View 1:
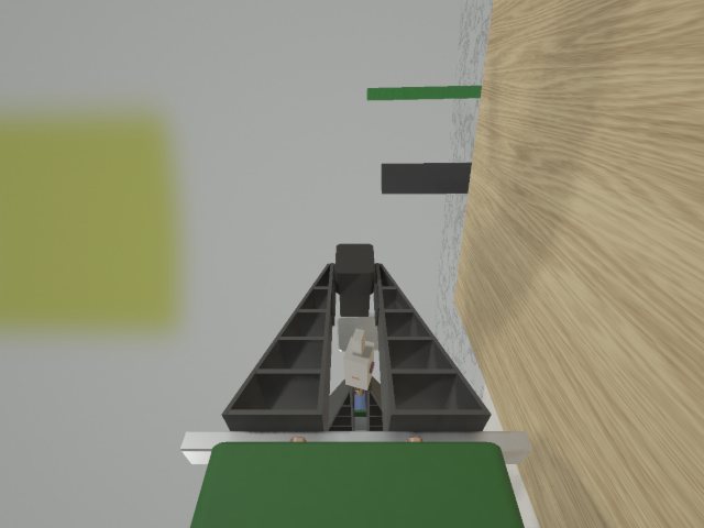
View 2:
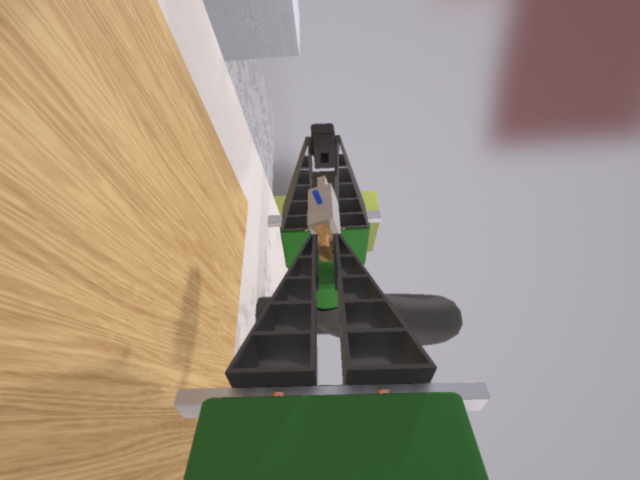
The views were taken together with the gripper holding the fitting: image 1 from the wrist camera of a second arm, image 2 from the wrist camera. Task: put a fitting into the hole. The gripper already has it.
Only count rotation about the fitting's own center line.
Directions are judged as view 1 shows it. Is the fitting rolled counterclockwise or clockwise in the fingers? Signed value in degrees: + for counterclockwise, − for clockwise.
-18
